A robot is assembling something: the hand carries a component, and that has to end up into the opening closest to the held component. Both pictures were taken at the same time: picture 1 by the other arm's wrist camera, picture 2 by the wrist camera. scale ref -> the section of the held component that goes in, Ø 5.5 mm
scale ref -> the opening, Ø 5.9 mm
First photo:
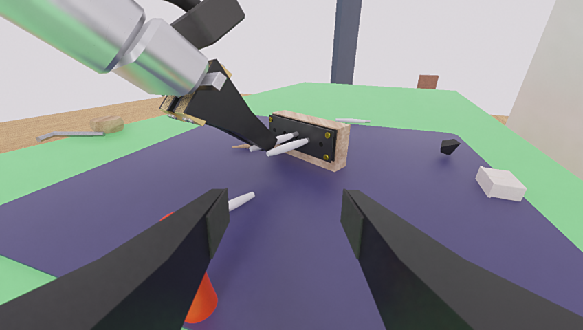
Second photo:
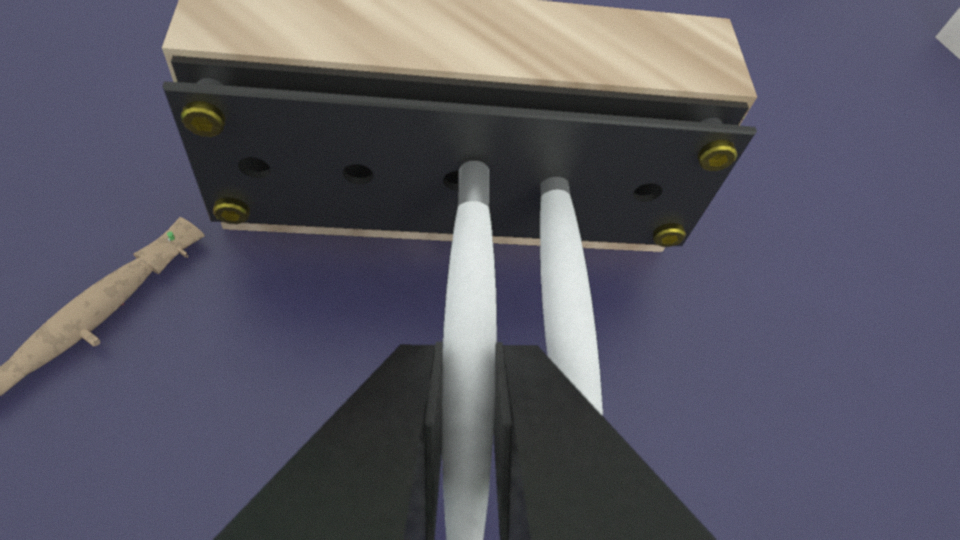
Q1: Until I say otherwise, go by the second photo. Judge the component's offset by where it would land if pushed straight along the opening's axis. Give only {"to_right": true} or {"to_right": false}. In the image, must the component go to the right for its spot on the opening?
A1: {"to_right": false}
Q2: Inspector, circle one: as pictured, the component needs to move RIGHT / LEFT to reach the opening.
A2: Left
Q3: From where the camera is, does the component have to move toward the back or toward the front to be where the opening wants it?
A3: back
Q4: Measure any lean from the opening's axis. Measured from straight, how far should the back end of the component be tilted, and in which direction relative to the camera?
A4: 2°, toward the camera
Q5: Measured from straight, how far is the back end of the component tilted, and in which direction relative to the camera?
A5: 2°, away from the camera
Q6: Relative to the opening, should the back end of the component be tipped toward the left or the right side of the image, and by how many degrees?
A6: Toward the right side, 2 degrees
